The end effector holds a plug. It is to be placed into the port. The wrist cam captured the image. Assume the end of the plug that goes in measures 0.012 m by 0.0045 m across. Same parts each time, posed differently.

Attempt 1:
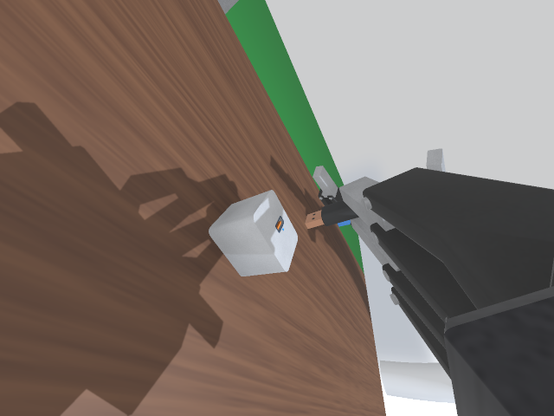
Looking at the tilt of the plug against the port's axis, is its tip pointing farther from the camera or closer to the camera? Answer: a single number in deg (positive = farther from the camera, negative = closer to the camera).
-1

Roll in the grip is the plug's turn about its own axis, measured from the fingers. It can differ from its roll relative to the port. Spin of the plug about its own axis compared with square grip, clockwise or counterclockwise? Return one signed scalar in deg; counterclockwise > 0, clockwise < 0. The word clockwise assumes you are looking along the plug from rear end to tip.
-1

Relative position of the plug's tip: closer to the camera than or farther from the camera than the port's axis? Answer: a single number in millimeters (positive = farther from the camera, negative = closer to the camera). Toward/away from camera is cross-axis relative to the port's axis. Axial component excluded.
-3.9

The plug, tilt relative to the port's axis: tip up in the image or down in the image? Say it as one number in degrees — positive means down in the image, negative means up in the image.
4

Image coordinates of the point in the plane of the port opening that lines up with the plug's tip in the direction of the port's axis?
(278, 228)

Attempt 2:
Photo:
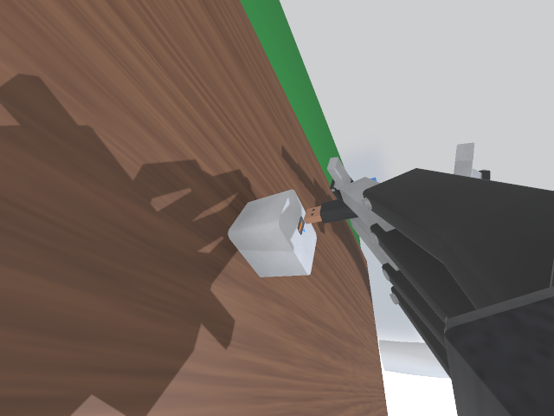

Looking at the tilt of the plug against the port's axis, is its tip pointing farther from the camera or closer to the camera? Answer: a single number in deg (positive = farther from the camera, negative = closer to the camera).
0

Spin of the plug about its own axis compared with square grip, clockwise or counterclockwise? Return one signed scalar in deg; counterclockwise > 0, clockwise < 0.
3

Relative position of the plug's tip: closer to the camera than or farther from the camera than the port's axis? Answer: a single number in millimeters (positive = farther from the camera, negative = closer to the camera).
-4.5

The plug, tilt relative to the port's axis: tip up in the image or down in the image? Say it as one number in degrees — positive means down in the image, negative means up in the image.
0

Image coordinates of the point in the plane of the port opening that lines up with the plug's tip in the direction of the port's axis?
(297, 218)

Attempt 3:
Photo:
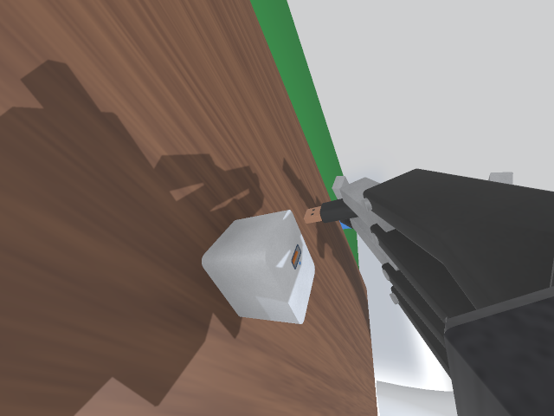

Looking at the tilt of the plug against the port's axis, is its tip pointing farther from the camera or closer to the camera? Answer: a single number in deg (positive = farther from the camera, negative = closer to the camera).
1

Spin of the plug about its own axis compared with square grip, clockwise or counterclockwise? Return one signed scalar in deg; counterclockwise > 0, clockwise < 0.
1

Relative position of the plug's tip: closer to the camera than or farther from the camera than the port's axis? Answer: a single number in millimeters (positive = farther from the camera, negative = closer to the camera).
22.1

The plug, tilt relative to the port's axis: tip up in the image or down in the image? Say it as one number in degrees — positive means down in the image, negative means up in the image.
2

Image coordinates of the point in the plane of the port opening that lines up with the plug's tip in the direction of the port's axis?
(304, 216)

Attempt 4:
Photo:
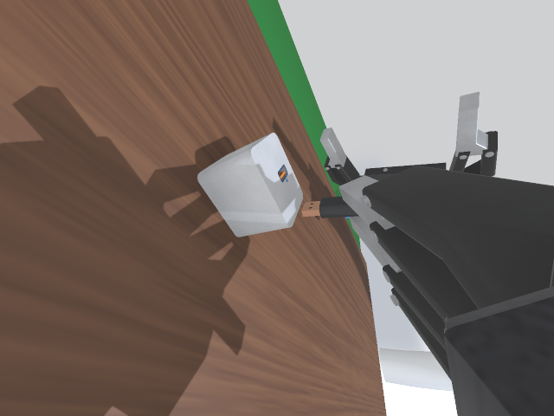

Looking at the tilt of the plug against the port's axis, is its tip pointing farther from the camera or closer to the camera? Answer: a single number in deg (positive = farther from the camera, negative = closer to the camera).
-4

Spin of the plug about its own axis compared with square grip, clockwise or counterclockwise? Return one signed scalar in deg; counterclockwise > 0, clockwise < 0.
0

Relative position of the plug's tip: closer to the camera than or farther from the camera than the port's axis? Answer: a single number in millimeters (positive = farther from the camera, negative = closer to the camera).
8.9

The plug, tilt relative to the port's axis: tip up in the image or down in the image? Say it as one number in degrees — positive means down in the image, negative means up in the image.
-9

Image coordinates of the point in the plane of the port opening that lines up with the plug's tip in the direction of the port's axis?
(299, 210)

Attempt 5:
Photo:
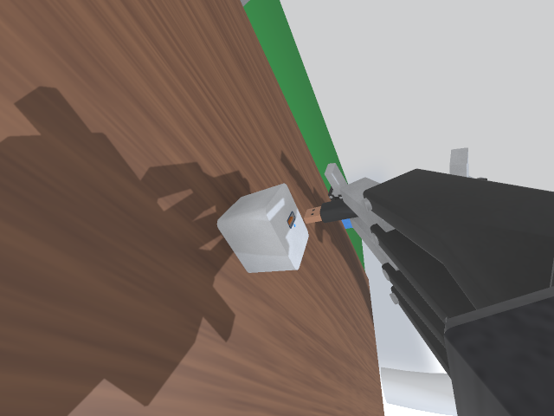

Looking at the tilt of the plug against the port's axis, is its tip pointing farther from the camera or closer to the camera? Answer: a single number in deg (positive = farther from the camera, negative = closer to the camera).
0

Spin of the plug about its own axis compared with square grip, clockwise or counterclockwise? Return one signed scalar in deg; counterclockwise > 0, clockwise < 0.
0

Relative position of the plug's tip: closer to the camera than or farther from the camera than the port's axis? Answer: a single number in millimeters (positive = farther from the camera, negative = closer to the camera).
0.0

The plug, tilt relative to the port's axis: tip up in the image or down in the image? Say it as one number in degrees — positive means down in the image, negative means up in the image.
0

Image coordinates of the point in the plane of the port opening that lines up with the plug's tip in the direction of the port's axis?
(291, 219)

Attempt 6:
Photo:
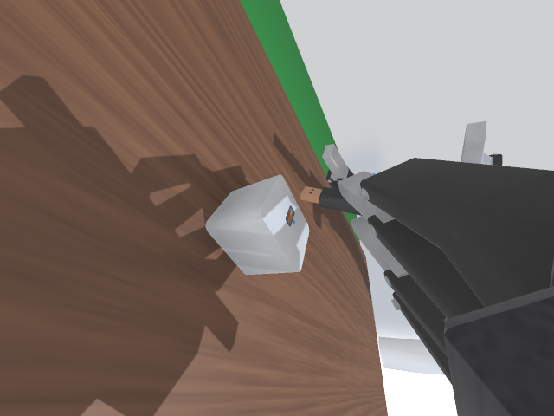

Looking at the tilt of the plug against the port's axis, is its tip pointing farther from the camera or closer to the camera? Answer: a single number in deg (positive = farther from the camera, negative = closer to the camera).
-9

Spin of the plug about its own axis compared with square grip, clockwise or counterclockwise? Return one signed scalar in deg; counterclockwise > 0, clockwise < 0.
-3

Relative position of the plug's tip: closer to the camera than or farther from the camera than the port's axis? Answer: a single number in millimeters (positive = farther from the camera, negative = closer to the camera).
9.0

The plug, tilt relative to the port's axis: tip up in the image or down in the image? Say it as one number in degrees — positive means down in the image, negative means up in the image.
-26

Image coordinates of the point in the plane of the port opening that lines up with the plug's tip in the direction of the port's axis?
(291, 195)

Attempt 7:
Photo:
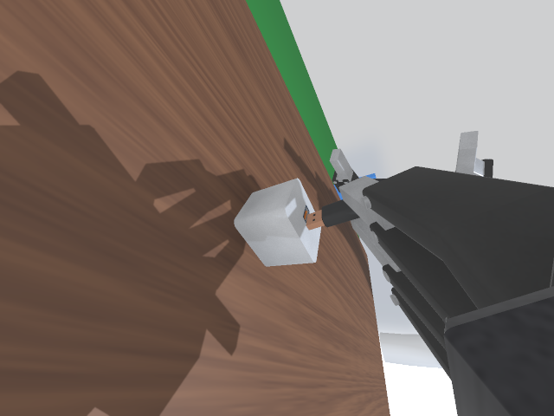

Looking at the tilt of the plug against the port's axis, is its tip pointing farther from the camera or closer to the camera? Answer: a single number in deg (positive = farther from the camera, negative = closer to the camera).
0

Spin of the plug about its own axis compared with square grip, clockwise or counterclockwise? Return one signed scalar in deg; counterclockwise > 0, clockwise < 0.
8

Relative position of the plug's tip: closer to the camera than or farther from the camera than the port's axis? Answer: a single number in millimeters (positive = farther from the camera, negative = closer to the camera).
-7.3

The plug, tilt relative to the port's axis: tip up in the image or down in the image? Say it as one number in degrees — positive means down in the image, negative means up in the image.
7

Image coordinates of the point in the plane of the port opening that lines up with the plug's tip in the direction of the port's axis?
(304, 222)

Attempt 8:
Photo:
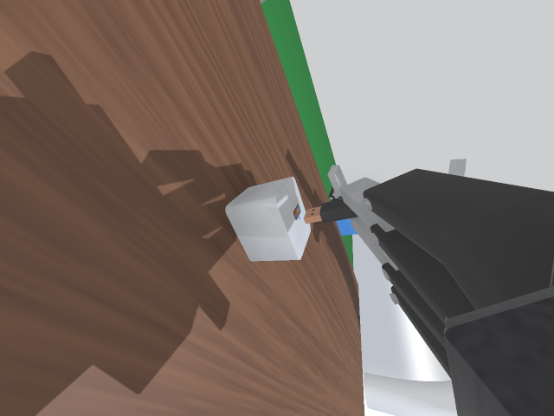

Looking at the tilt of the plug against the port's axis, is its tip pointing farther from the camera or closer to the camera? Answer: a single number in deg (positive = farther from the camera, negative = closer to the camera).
2

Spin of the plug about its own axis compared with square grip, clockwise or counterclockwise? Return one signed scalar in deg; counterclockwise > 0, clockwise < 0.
0

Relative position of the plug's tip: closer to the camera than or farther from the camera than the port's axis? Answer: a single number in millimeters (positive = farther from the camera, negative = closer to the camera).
-7.1

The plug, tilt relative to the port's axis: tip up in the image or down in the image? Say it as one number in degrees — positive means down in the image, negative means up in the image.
4

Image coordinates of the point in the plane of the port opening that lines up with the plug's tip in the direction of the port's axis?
(294, 218)
